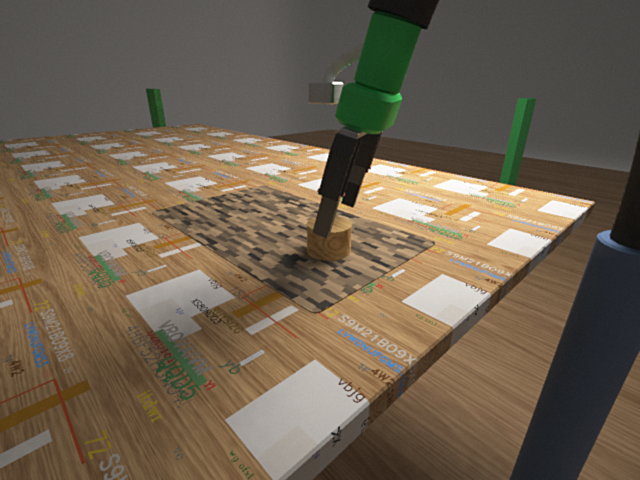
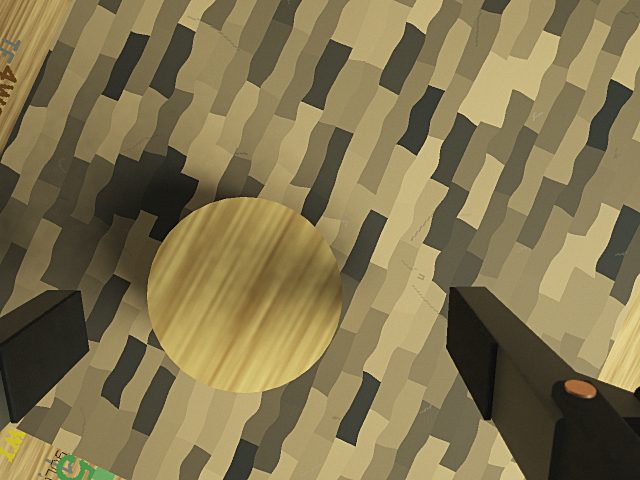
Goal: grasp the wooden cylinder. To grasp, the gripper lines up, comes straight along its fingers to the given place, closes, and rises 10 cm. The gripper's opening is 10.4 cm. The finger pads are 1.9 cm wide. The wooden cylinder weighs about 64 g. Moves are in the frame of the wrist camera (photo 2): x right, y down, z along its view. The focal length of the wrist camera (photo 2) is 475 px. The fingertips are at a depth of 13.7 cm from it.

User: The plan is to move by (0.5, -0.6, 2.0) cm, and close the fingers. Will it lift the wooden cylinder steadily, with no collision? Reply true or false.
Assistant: true

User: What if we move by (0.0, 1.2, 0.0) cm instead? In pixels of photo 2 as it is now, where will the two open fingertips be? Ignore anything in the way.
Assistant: (85, 361) and (447, 359)
